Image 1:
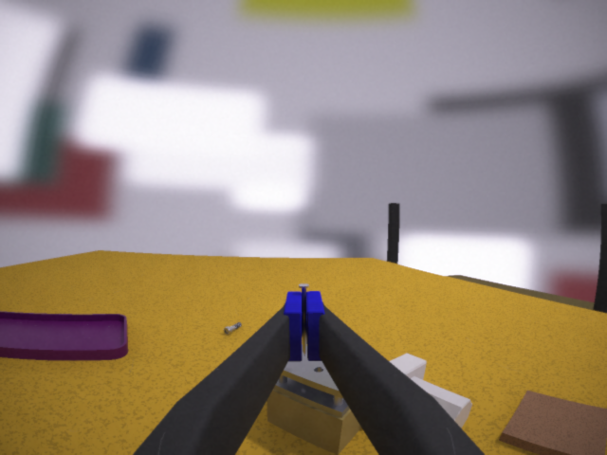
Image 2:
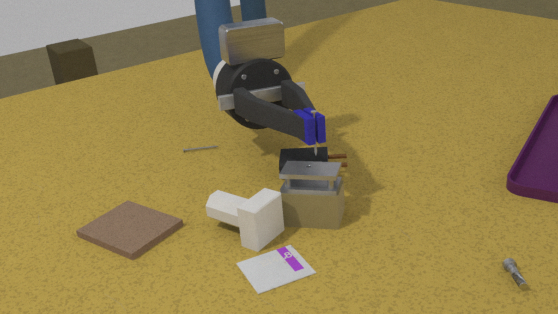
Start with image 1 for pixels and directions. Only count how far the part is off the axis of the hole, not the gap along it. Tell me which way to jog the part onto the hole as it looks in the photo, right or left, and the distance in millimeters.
Right, 7.0 millimeters
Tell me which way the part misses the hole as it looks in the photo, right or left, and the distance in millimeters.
Left, 7.0 millimeters
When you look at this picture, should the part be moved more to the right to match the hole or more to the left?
right
